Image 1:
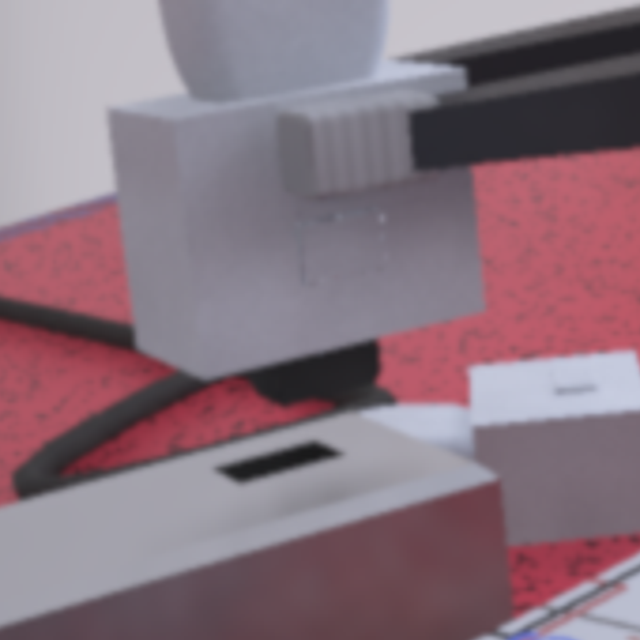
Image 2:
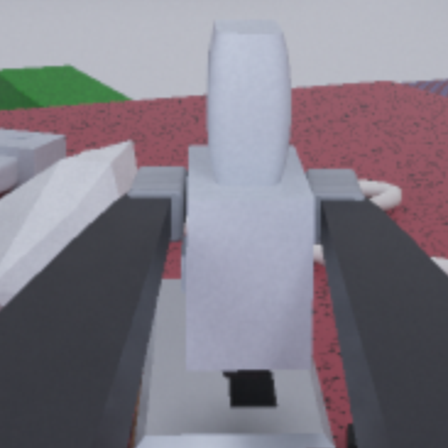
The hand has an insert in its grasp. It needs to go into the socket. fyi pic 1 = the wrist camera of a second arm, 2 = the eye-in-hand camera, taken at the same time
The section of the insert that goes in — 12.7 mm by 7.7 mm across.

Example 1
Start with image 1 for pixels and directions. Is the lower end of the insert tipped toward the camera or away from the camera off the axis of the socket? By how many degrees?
0°
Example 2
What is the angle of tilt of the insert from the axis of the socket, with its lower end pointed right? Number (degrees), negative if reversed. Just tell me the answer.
0
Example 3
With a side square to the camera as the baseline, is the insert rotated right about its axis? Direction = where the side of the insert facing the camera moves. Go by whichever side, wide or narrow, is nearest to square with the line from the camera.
Yes
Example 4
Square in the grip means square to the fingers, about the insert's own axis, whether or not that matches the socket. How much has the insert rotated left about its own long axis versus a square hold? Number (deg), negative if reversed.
-3
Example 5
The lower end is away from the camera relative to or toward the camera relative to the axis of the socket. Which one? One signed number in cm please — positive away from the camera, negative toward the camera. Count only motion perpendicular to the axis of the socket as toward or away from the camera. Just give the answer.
0.0
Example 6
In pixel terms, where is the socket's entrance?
(278, 461)
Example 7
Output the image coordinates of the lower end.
(317, 389)
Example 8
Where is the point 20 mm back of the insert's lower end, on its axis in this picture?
(296, 208)
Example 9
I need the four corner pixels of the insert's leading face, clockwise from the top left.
(257, 395), (348, 372), (377, 383), (284, 407)
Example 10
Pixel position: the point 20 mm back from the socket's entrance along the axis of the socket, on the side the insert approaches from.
(255, 282)
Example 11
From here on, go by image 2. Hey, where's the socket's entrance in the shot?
(252, 388)
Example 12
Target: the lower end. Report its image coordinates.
(243, 361)
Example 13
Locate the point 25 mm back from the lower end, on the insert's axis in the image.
(245, 217)
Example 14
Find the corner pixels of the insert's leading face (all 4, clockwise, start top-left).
(222, 346), (261, 346), (266, 377), (223, 378)
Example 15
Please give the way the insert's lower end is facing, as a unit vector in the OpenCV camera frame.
[-0.01, 0.99, 0.14]
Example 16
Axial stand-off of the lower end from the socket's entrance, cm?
0.7 cm
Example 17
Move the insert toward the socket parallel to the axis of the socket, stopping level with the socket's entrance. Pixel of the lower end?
(242, 402)
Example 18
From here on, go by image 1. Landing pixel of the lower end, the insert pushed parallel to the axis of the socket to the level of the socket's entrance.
(325, 454)
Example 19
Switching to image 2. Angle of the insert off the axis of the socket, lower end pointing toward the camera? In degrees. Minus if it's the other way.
0
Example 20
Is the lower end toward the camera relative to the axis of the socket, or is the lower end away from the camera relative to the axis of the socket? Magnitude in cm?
0.5 cm toward
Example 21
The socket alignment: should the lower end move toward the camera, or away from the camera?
Away
